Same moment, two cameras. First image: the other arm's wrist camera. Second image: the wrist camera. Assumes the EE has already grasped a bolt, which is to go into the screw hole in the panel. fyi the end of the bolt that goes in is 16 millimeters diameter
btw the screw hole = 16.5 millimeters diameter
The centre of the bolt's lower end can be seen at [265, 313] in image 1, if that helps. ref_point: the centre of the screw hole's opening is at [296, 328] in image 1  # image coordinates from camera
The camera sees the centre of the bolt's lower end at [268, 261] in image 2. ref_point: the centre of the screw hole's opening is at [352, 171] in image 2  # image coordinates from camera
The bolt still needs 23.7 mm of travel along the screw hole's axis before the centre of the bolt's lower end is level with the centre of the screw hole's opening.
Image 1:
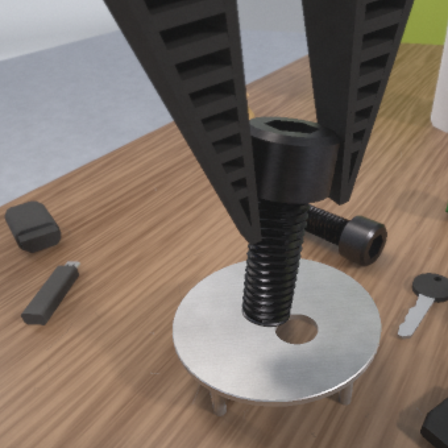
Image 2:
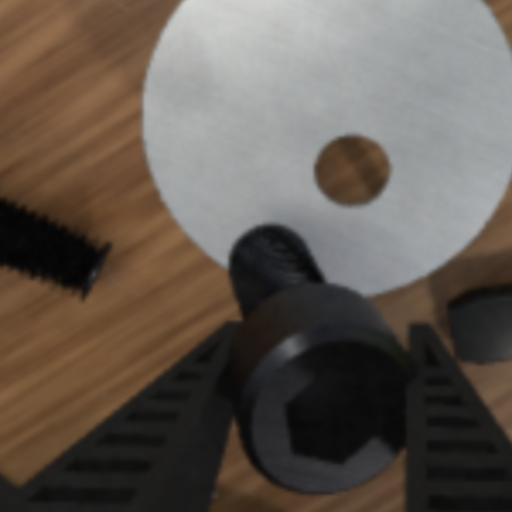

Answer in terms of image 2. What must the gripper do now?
Tilt the bolt's tail end 11° to the left and 3° away from the viewer, pivoting on its tip. Shift the bolt 17.1 mm to the right and 10.2 mm toward the viewer. Then slide it straight in.
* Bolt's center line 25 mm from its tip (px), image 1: [275, 242]
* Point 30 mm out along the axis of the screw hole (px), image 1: [296, 264]
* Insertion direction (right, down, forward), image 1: [0.05, 0.76, 0.65]
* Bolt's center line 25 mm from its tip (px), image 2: [291, 315]
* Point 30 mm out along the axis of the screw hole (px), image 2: [359, 222]
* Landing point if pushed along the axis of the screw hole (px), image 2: [273, 216]
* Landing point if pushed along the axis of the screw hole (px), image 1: [268, 362]
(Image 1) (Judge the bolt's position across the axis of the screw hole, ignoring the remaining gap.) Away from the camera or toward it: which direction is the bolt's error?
Toward the camera.
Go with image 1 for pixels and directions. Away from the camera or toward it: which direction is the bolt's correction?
Away from the camera.
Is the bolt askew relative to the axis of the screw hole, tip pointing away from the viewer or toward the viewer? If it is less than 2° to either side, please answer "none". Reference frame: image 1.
Toward
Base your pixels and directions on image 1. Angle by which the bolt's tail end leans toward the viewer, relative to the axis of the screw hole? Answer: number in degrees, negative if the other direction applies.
-8
